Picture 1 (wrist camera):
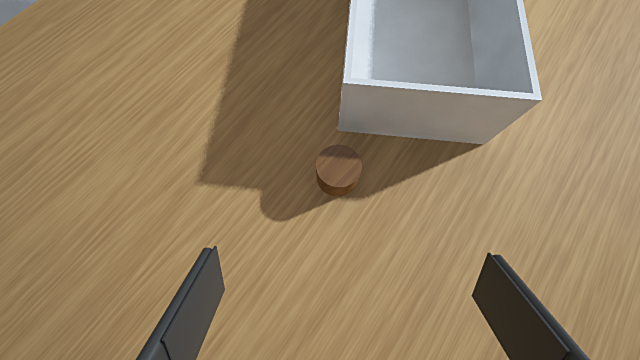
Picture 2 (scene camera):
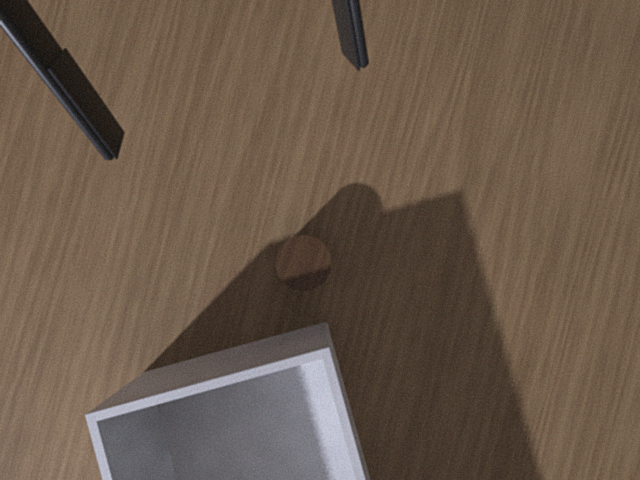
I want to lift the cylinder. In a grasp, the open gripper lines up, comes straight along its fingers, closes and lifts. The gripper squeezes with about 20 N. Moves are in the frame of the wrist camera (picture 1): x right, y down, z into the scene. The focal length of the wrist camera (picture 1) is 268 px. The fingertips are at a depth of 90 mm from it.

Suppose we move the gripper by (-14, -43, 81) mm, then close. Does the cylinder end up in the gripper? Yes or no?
Yes

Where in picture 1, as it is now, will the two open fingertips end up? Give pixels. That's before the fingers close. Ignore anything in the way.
(245, 160) and (381, 162)

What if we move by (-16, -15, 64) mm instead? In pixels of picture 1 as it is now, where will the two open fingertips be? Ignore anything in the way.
(235, 205) and (385, 208)

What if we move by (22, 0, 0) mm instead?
(286, 268) and (544, 274)
